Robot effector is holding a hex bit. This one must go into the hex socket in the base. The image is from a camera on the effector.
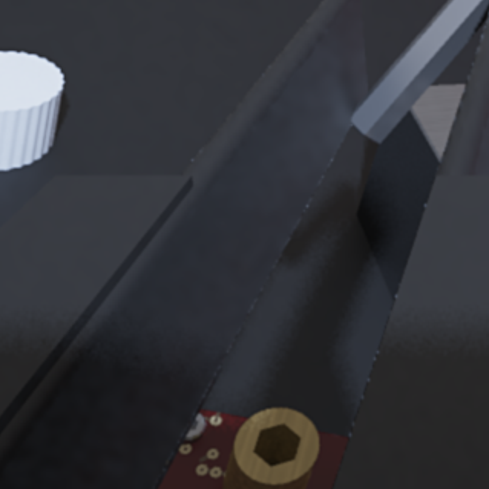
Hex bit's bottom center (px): [362, 130]
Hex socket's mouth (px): [277, 444]
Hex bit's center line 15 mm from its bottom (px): [422, 61]
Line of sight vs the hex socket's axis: 37 degrees
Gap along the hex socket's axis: 58.6 mm
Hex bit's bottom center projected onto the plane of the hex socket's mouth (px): [285, 375]
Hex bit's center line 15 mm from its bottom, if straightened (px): [385, 57]

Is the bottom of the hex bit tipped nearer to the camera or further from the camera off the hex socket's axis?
Nearer

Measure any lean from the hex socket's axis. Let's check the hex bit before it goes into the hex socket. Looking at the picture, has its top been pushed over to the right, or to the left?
Right

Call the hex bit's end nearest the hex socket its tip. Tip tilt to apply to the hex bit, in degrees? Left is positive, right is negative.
-24°

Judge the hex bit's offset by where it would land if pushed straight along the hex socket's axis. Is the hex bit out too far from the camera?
Yes
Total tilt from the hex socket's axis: 34 degrees
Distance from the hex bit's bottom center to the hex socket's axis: 14.2 mm
